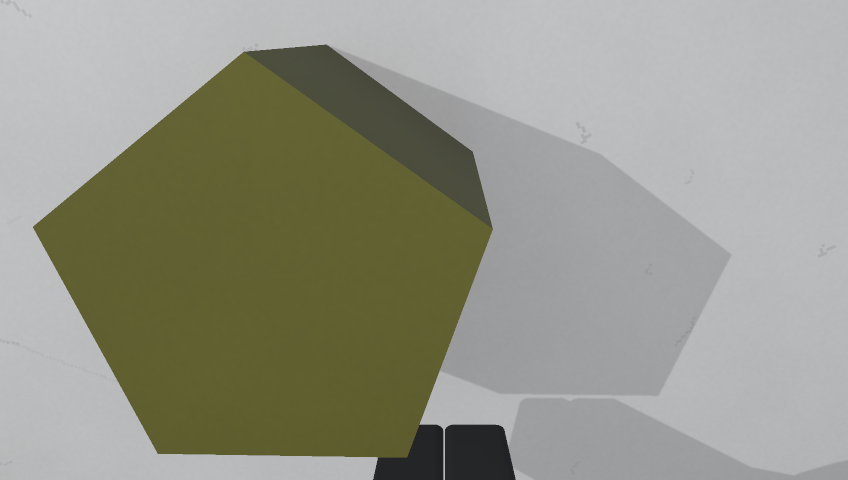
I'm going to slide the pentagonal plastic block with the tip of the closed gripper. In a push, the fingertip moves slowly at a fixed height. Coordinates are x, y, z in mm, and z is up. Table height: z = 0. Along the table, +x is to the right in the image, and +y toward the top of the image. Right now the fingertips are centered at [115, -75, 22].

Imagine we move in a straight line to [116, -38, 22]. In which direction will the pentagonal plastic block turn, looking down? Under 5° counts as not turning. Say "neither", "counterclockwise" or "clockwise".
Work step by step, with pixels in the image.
The push goes from [444, 463] to [455, 239].
In the image, it goes mostly up.
The center of mass is at [308, 234].
The push's line passes right of the center of mass.
Pushing up, right of the center of mass, turns it counterclockwise.
Answer: counterclockwise
